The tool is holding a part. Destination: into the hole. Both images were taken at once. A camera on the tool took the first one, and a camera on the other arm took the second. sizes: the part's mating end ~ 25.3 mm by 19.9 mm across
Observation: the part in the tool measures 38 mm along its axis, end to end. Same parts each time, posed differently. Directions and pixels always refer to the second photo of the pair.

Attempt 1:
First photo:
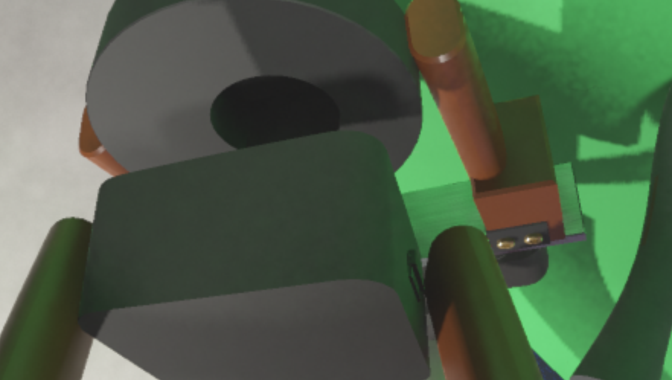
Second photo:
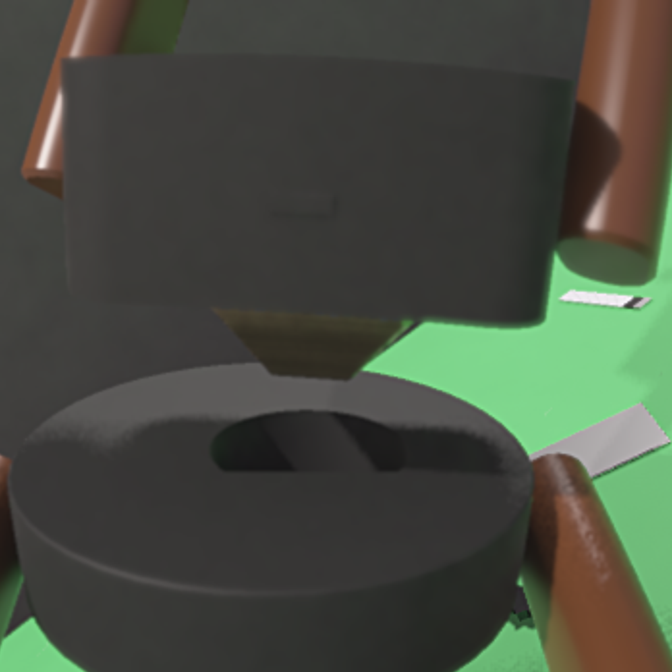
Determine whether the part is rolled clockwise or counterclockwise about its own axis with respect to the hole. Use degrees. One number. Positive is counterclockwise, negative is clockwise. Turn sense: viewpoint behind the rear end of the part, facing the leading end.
-6
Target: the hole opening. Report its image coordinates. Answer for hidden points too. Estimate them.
x=309, y=446
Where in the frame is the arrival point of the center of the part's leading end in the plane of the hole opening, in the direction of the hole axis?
x=310, y=447
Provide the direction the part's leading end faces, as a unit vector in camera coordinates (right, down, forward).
[-0.03, 0.87, 0.50]

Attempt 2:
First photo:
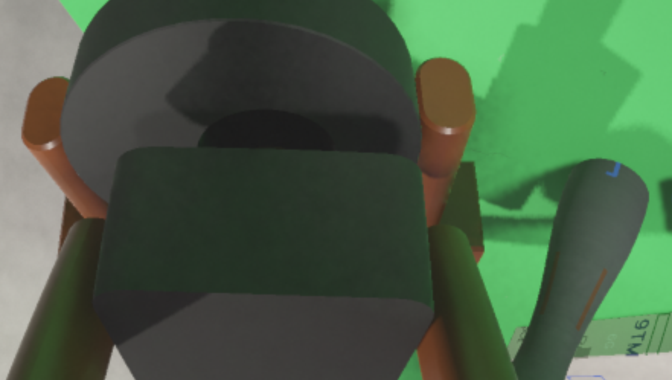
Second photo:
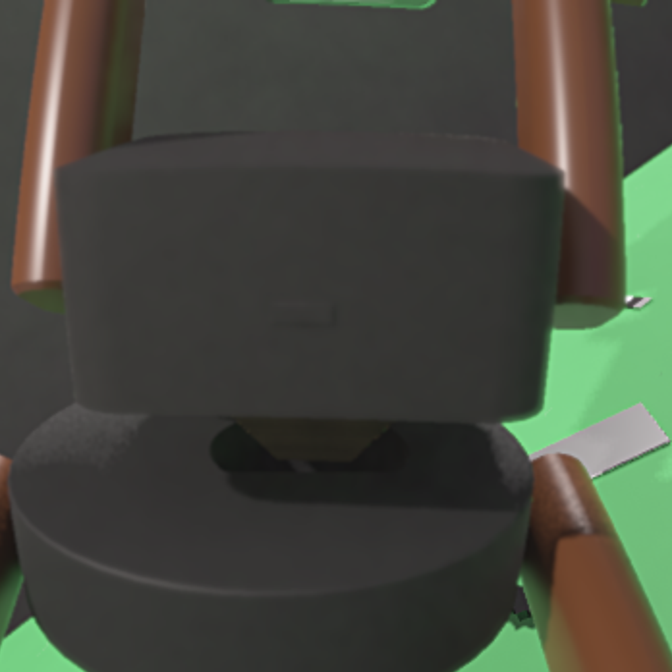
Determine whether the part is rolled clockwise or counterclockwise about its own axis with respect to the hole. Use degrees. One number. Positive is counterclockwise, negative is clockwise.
-5
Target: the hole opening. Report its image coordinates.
x=309, y=446
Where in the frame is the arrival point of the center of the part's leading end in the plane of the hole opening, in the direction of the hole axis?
x=315, y=454
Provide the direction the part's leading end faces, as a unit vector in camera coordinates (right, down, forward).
[0.01, 0.87, 0.49]
